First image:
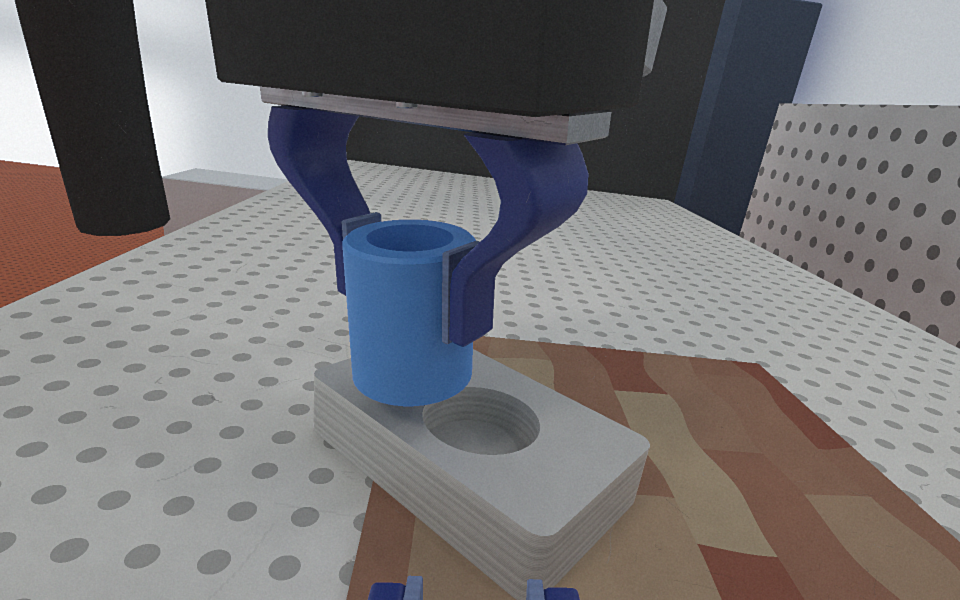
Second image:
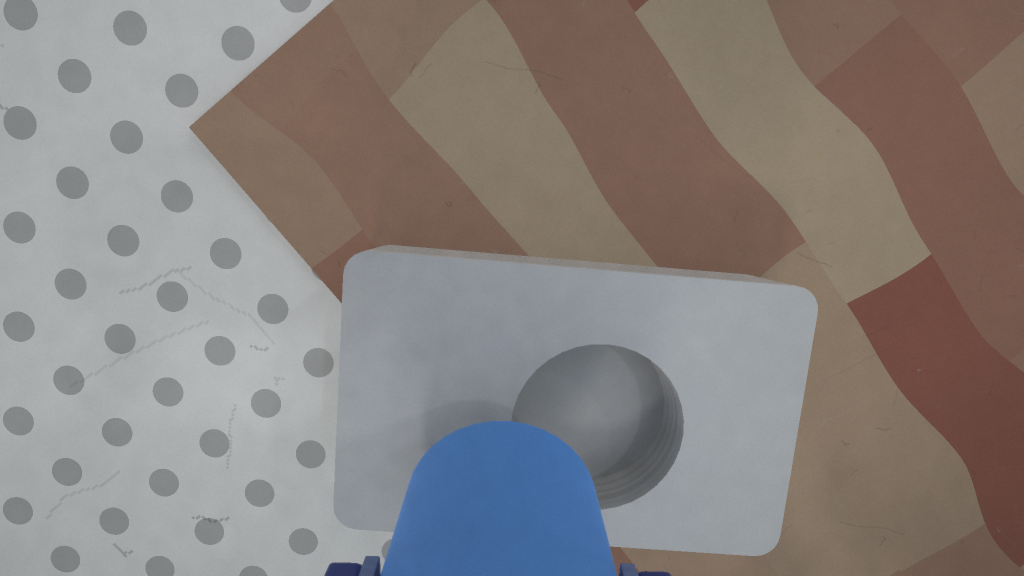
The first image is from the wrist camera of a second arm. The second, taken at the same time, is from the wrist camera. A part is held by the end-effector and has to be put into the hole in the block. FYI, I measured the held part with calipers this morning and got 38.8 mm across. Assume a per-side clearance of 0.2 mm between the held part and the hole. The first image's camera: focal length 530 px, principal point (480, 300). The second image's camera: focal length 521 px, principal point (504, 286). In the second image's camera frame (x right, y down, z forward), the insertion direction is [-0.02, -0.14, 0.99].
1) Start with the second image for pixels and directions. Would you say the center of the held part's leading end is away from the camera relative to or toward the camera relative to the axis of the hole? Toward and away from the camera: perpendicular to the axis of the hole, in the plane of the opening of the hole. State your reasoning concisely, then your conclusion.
The second image: leading end at (501, 506), hole at (597, 428)
The first image: leading end at (413, 370), hole at (481, 417)
Let g be the gap along the axis, d the offset away from the second image's camera, and s the offset to the right in the second image
s ≈ -23.8 mm
In the second image it looks 6.0 mm out along the axis: 0.43 g + 0.88 d + 0.2 s = 6.0
In the first image it looks 11.4 mm out along the axis: 0.84 g - 0.51 d - 0.18 s = 11.4
Solving: g = 12.3 mm, d = 6.2 mm
Answer: Away

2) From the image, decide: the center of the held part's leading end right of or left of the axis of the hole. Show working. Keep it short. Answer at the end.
Leading end at (501, 506), hole at (597, 428)
Gap along the axis ≈ 12.3 mm
Pushed straight in, it lands at (500, 476)
Its miss has a component of 105.0 px left
Scale that way ≈ 4.42 px/mm
Offset = 105.0 / 4.42 = 23.8 mm
Answer: Left

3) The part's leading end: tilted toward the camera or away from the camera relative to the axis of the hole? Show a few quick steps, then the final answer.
Leading end at (501, 506)
10 mm back along its center line: (500, 542)
If it were straight, that would be at (501, 536)
The difference has a component of 5.1 px away from the camera
At about 5.0 px/mm, that's 5.1 / 5.0 = 1.0 mm
Its tail end leans asin(1.0 / 10) = 6° that way, so its leading end points toward the camera
Answer: Toward

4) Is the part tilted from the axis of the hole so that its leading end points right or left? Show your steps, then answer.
Leading end at (501, 506)
10 mm back along its center line: (500, 542)
If it were straight, that would be at (501, 536)
The difference has a component of 2.8 px left
At about 5.39 px/mm, that's 2.8 / 5.39 = 0.5 mm
Its tail end leans asin(0.5 / 10) = 3° that way, so its leading end points right
Answer: Right
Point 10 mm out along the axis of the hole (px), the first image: (485, 391)
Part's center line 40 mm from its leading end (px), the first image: (410, 255)
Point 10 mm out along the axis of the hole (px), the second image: (606, 448)
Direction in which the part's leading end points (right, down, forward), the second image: [0.01, -0.24, 0.97]
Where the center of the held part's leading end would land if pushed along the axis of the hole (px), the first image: (410, 403)

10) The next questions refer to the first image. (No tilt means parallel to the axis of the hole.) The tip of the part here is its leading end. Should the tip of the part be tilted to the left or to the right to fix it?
The tip should be tilted to the left.

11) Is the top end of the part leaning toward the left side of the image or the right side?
Left side

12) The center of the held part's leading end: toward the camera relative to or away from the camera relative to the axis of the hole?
Away
